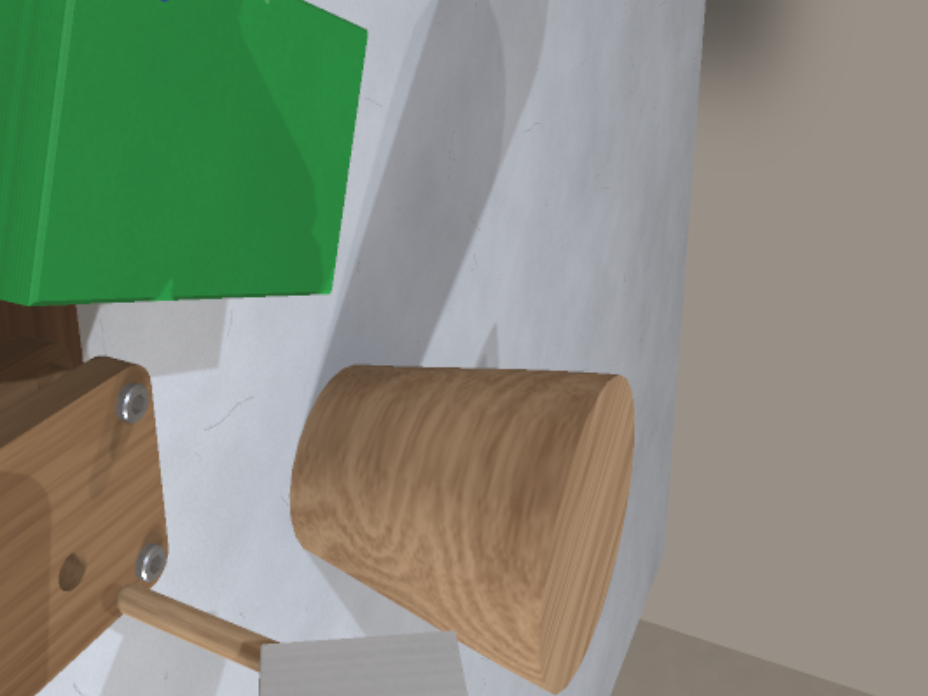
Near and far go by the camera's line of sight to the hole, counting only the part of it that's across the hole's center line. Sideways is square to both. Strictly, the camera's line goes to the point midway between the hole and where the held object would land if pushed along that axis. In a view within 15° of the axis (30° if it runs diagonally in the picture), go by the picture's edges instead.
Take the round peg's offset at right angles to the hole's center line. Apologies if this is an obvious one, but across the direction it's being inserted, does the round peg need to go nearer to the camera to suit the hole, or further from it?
nearer
